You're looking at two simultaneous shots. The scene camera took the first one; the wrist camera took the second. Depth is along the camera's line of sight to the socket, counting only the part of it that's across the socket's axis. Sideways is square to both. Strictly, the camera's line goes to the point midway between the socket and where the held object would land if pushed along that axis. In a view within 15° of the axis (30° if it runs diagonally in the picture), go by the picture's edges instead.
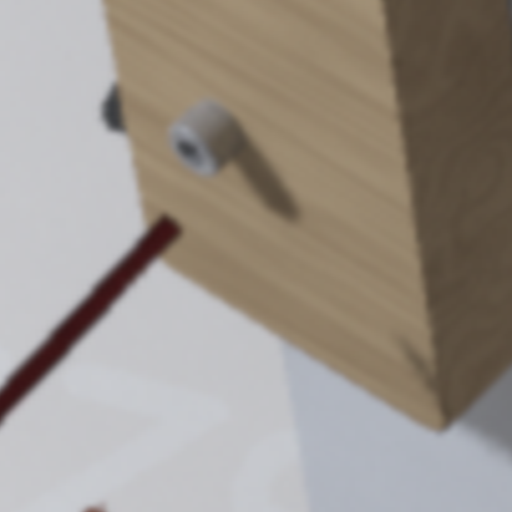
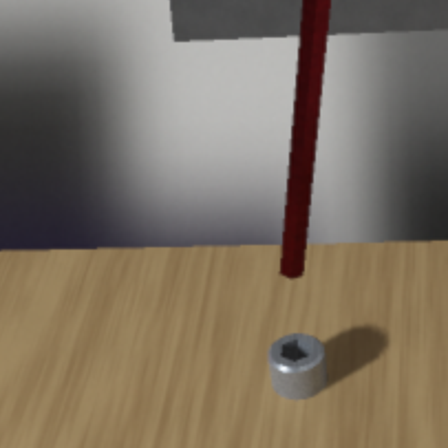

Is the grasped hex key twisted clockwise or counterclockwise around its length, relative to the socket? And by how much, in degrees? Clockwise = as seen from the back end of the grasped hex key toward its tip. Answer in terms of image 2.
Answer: Unclear from this view: probably between 11 deg clockwise and 18 deg counterclockwise. A closer look or another angle would help.
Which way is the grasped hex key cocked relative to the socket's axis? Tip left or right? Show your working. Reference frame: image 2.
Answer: Tip at (291, 271)
30 mm back along its center line: (312, 48)
If it were straight, that would be at (262, 40)
The difference has a component of 48.5 px right
At about 9.99 px/mm, that's 48.5 / 9.99 = 4.9 mm
Its back end leans asin(4.9 / 30) = 9° that way, so its tip points left
Answer: left
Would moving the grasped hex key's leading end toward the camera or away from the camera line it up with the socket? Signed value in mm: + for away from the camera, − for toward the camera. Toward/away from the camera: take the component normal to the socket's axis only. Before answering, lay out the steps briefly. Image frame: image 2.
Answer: Image 2: tip at (291, 271), socket at (295, 350)
Image 1: tip at (173, 222), socket at (190, 153)
Let g be the gap along the axis, d the offset away from image 2's camera, and s the offset to the right in image 2
s ≈ 0.7 mm
In image 2 it looks 9.0 mm out along the axis: 0.74 g + 0.67 d = 9.0
In image 1 it looks 6.0 mm out along the axis: 0.91 g - 0.29 d + 0.31 s = 6.0
Solving: g = 7.9 mm, d = 4.7 mm
Answer: -4.7
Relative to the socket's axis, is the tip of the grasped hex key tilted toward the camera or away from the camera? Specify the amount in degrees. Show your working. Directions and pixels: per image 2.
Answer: If it were straight, the grasped hex key would be seen about 51° from end-on
It's seen about 48° from end-on
Its back end leans 51 - 48 = 3° toward the camera, so its tip points away from the camera
Answer: away, 3 deg
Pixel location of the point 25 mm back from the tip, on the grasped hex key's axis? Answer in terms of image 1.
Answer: (4, 401)
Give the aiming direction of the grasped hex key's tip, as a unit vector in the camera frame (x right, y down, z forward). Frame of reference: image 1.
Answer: [0.64, -0.67, 0.38]
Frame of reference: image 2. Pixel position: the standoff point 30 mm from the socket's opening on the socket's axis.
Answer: (266, 133)
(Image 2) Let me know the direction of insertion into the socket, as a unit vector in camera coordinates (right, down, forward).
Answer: [0.10, 0.77, 0.63]
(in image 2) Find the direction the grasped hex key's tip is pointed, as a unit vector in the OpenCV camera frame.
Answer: [-0.07, 0.73, 0.68]
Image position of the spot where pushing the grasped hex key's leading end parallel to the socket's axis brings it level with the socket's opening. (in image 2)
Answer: (298, 322)
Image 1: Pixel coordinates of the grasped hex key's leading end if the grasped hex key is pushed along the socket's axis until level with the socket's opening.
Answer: (225, 173)
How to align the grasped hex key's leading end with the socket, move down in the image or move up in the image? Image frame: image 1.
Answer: up
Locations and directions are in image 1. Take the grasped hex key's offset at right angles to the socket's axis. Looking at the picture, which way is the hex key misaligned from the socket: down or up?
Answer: Down
